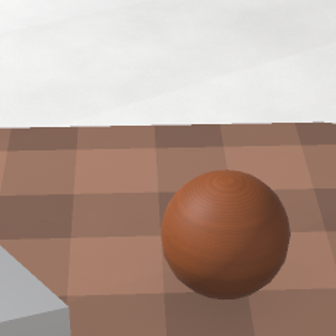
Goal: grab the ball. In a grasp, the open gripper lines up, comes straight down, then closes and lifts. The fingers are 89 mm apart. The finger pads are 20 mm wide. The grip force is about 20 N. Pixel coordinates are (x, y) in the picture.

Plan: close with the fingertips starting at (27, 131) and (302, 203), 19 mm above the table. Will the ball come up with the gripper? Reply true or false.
false
